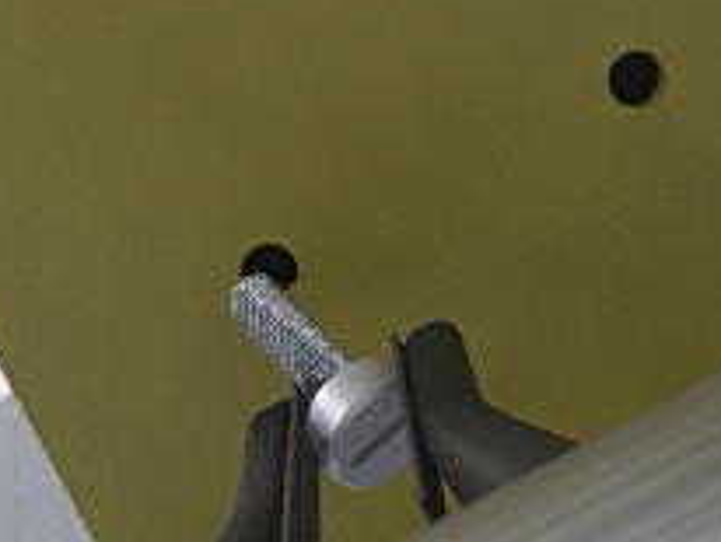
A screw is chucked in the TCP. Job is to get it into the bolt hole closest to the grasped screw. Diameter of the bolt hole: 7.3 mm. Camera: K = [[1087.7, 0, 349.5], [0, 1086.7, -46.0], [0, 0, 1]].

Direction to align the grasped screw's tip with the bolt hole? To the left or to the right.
right
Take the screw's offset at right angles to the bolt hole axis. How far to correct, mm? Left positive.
-1.5 mm
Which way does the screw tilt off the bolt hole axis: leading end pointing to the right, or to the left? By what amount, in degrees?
left, 33°
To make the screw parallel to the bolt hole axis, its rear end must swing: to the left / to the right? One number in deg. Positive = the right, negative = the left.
-33
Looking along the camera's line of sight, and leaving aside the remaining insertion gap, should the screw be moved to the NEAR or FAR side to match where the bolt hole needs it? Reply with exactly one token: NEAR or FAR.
NEAR
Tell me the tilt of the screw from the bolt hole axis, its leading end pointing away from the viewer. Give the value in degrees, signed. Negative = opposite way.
-8
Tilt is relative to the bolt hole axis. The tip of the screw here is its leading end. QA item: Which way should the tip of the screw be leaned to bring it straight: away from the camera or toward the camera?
The tip should be leaned 8° away from the camera.
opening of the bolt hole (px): (268,272)
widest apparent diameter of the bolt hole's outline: 59 px
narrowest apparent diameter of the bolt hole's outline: 58 px
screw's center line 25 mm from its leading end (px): (367,423)
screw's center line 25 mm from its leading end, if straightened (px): (232,385)
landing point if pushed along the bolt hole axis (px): (255,280)
